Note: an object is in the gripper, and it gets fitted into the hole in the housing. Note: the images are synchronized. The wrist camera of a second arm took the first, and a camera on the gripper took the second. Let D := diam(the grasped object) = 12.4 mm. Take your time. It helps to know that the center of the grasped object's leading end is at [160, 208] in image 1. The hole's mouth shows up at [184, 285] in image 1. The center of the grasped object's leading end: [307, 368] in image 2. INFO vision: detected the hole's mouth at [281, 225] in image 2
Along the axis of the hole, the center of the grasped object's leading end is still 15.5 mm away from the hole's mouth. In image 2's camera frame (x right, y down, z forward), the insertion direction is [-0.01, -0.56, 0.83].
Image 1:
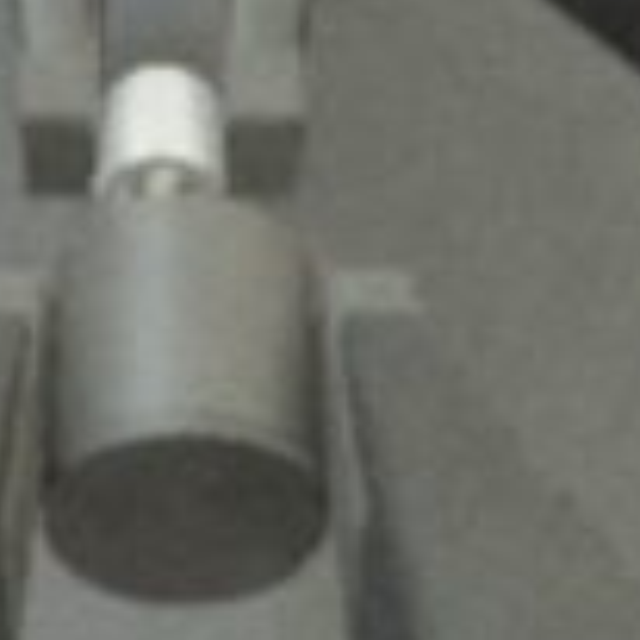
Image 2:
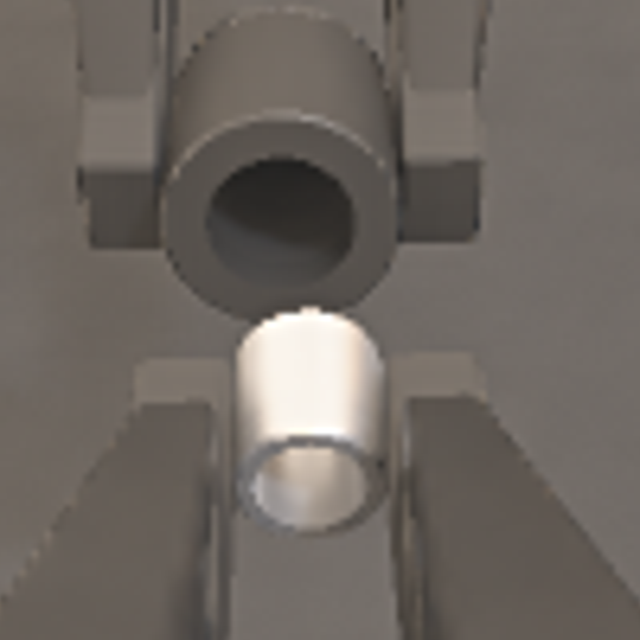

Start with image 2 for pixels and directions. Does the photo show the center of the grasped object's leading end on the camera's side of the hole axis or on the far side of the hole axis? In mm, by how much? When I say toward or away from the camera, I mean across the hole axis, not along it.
5 mm to the far side

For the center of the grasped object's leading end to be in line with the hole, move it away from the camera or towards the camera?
towards

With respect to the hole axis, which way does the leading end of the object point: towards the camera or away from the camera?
towards

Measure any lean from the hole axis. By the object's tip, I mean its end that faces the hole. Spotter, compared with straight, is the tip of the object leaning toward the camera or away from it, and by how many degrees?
Toward the camera, 6°

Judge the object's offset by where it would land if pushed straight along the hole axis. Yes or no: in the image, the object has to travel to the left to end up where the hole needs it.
Yes

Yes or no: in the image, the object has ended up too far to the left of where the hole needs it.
No

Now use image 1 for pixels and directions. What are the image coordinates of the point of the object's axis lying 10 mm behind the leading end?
[161, 147]

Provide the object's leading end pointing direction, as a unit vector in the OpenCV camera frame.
[0.01, 0.66, -0.76]

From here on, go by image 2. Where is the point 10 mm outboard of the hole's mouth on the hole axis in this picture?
[280, 280]

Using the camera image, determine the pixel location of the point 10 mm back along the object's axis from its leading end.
[309, 446]

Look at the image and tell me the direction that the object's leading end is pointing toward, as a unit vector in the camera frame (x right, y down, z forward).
[-0.01, -0.64, 0.77]

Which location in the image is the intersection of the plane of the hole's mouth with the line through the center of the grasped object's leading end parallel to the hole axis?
[306, 275]

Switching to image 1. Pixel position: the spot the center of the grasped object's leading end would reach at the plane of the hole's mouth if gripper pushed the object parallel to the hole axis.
[159, 328]

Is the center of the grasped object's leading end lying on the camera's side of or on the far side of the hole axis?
far side

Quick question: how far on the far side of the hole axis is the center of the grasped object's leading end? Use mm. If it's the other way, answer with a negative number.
6
